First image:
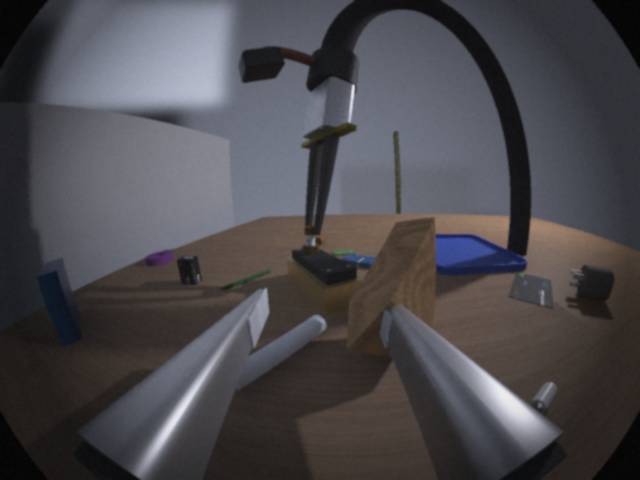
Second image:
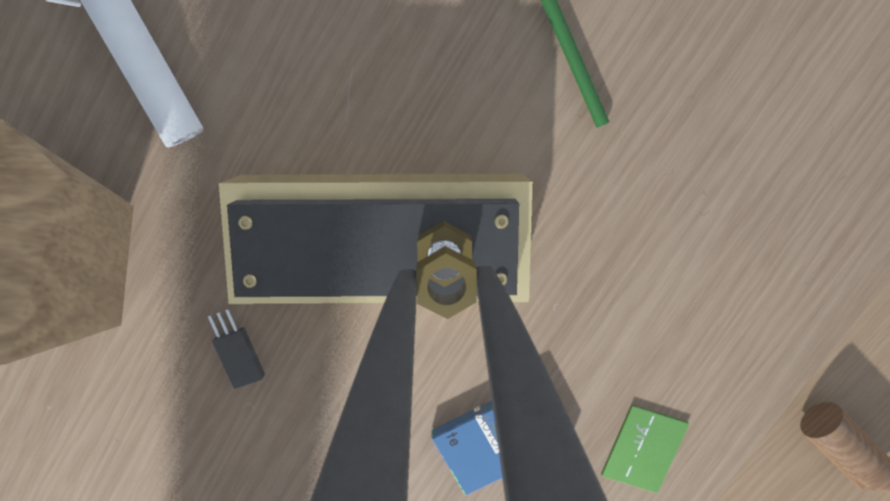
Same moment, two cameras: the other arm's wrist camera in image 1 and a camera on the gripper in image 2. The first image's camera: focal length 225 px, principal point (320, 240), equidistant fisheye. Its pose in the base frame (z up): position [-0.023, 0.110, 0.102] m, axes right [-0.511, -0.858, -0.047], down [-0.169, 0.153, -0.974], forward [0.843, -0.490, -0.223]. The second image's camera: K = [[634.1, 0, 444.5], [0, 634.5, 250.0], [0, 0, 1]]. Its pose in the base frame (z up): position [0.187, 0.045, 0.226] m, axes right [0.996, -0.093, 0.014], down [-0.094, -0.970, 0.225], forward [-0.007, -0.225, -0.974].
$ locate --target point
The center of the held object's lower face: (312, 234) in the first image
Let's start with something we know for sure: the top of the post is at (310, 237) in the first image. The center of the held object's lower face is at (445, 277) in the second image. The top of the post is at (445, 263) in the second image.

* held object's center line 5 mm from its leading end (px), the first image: (312, 229)
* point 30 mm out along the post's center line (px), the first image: (308, 209)
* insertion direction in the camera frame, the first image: [0.05, 0.97, 0.22]
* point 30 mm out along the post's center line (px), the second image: (446, 295)
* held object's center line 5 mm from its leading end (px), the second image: (446, 282)
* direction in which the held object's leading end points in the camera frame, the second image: [-0.02, -0.26, 0.96]
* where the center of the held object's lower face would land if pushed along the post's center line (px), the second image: (445, 274)
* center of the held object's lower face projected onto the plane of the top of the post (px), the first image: (312, 236)
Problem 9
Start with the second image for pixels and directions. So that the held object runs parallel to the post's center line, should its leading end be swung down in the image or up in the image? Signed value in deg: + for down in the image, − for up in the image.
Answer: 2
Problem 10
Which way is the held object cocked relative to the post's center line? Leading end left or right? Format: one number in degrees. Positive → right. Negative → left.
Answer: -1
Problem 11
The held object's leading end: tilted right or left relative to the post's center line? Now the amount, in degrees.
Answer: left, 1 deg
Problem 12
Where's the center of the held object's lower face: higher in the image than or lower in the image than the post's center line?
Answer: lower
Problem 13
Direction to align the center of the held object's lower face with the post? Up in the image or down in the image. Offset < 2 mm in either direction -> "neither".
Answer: up
